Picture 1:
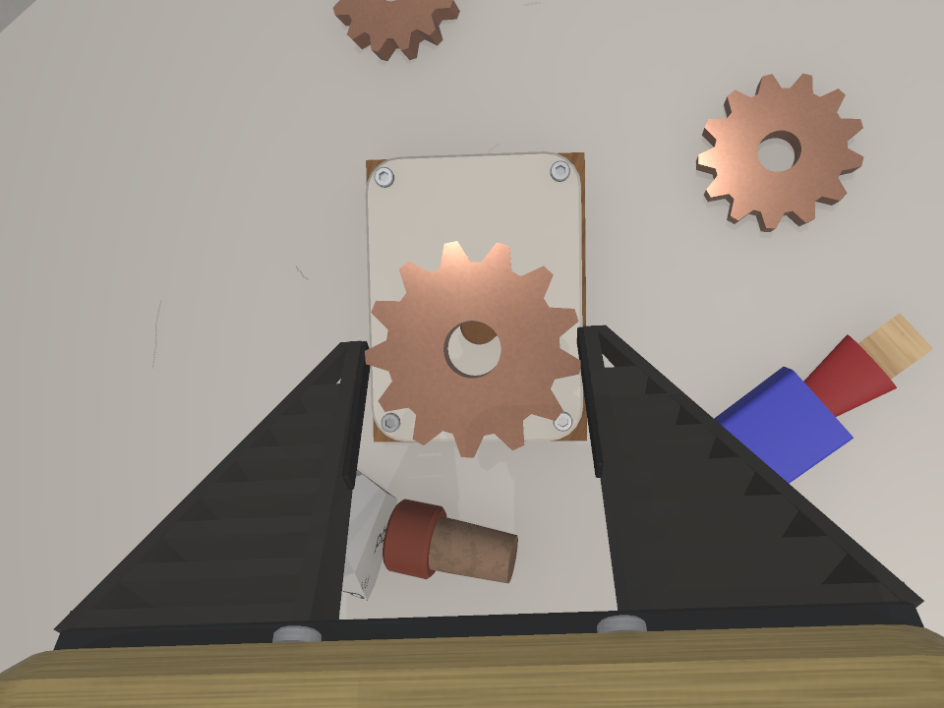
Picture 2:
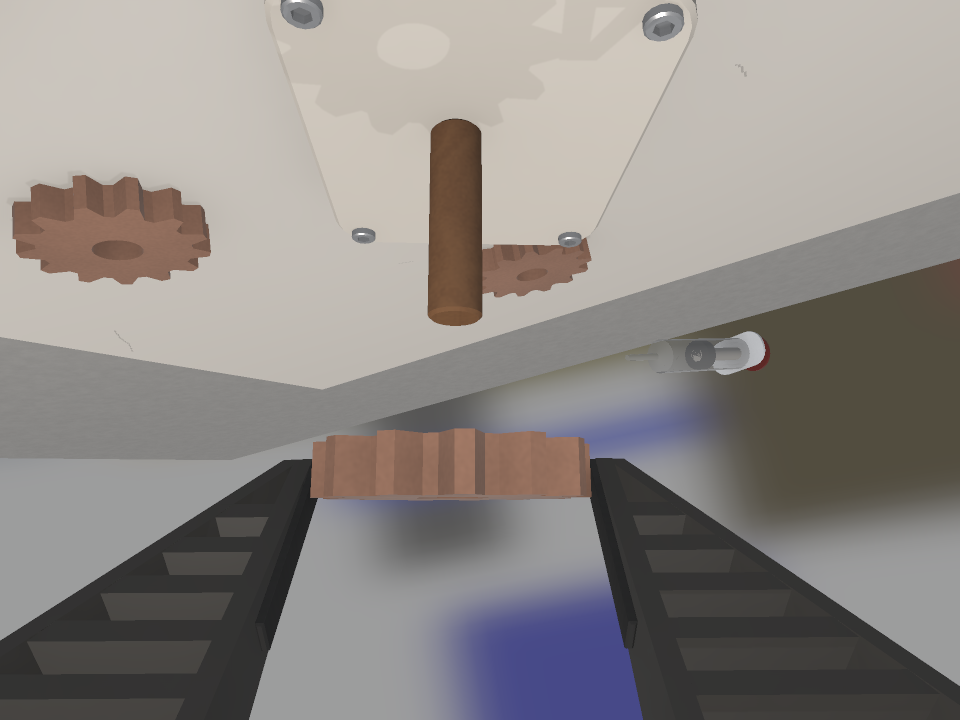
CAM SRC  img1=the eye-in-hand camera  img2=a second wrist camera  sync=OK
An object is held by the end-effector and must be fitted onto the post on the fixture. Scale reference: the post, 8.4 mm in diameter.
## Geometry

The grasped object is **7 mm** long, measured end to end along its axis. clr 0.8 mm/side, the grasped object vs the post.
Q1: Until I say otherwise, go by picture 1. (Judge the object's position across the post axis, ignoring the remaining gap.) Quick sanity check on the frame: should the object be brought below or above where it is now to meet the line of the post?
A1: Above
